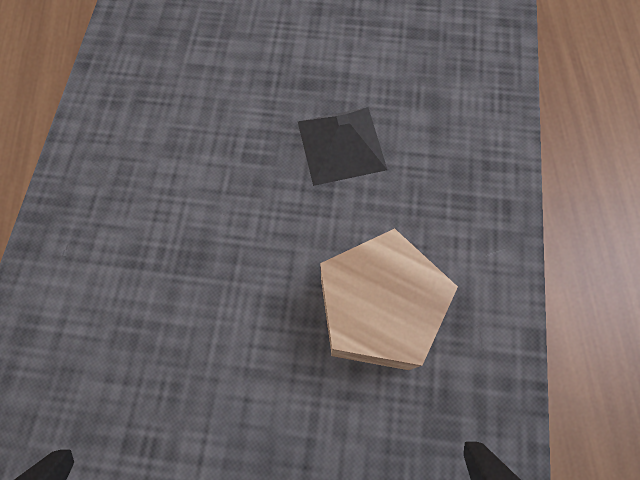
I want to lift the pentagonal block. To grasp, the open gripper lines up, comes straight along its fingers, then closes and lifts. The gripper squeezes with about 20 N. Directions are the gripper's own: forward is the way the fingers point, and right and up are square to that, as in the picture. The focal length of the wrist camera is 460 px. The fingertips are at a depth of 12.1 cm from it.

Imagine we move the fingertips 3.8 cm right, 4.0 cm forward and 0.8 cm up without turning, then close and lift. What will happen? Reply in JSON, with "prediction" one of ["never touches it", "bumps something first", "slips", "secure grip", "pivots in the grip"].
{"prediction": "slips"}

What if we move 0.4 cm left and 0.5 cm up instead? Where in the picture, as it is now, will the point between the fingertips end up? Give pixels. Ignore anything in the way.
[251, 437]

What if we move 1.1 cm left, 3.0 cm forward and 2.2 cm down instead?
[248, 434]

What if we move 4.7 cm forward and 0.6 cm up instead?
[280, 335]
